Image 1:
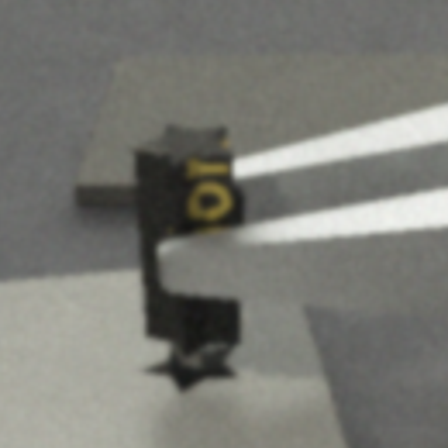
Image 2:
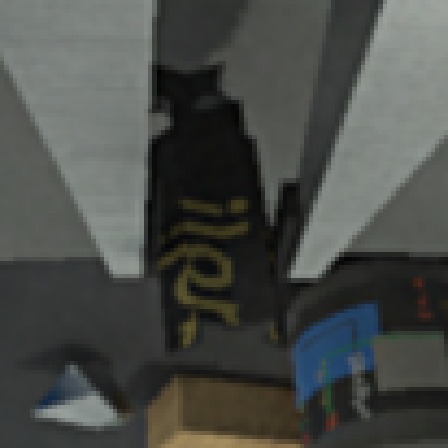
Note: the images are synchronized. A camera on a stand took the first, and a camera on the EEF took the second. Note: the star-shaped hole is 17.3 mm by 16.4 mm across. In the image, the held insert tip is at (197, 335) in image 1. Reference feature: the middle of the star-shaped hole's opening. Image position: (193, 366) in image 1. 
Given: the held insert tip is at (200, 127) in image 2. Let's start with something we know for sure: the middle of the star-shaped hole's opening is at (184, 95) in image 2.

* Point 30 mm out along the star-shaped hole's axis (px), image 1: (183, 196)
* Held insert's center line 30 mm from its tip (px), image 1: (188, 166)
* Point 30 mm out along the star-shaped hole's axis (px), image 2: (198, 274)
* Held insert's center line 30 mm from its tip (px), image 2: (227, 315)
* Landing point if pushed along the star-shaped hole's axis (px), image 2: (197, 92)
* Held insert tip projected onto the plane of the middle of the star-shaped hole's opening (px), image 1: (199, 371)
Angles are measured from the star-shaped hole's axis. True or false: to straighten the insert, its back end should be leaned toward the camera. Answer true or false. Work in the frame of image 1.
false
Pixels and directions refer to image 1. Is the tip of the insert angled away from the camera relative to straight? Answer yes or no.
yes
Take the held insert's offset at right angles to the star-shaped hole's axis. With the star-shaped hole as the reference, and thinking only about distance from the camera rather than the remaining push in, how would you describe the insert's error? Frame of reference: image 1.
Closer to the camera than the target
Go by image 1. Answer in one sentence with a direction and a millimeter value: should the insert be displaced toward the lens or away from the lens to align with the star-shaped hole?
It should be displaced 1.7 mm away from the lens.
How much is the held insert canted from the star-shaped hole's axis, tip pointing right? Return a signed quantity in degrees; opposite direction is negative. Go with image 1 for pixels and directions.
-0.2
